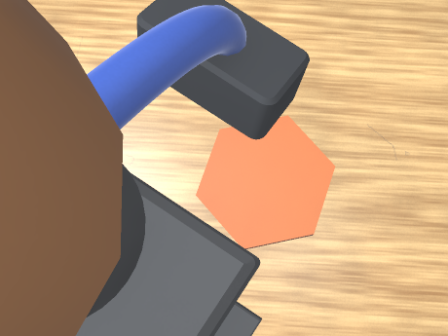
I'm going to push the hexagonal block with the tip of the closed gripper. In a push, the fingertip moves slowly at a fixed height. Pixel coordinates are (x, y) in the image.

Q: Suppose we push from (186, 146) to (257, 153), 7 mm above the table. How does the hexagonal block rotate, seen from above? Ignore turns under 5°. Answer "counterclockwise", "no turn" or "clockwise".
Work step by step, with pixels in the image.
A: In the image, it goes mostly right.
The center of mass is at (266, 182).
The push's line passes above the center of mass.
Pushing right, above the center of mass, turns it clockwise.
Answer: clockwise
